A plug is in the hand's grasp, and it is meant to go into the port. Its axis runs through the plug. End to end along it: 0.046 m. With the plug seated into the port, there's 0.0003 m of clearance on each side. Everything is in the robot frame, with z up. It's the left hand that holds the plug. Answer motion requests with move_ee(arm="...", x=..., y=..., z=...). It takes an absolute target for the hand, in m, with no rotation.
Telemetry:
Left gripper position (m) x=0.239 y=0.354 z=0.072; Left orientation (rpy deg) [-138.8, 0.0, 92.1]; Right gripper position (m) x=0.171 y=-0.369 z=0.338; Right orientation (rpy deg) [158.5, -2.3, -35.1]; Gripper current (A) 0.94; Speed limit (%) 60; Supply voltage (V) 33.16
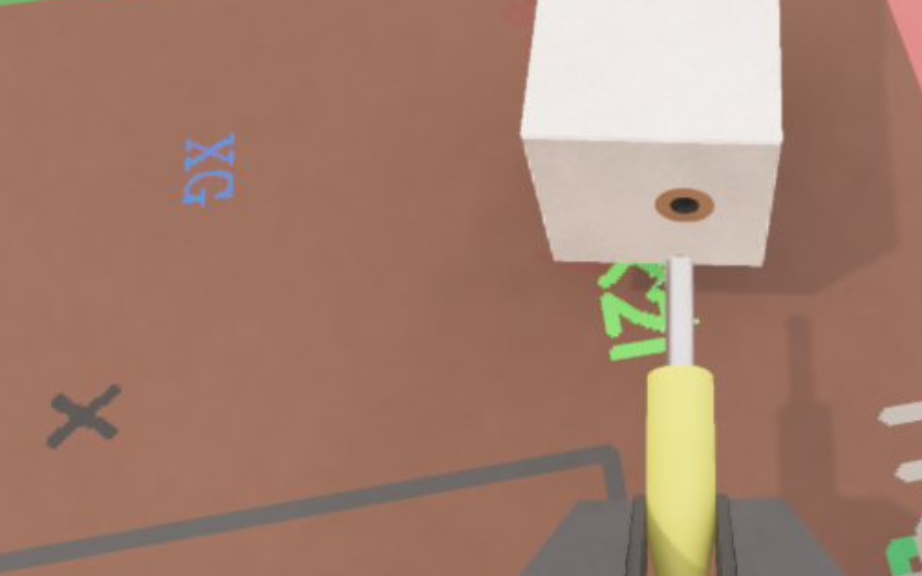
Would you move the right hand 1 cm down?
move_ee(arm="right", x=0.171, y=-0.369, z=0.328)
